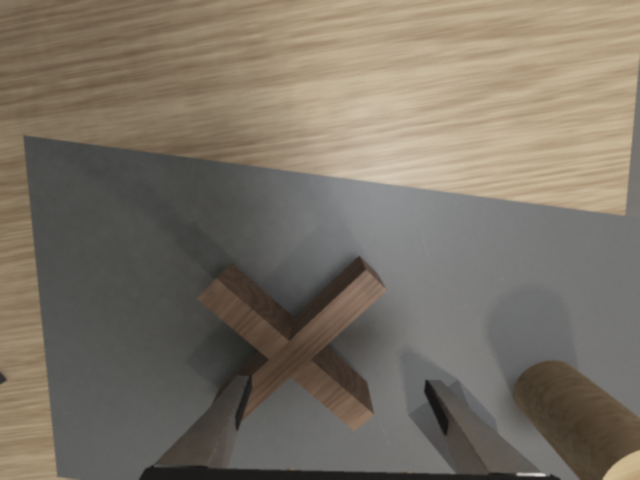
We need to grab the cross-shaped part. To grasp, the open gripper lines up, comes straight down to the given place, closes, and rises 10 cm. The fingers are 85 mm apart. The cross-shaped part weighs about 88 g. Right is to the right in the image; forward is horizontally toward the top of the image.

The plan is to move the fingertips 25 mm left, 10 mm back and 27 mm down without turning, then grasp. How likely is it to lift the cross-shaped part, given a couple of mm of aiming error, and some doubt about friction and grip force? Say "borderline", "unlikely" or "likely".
unlikely

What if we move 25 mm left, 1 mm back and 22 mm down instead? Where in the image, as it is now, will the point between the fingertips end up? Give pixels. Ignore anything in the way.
(291, 357)

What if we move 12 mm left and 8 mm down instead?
(315, 372)

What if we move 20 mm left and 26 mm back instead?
(297, 427)
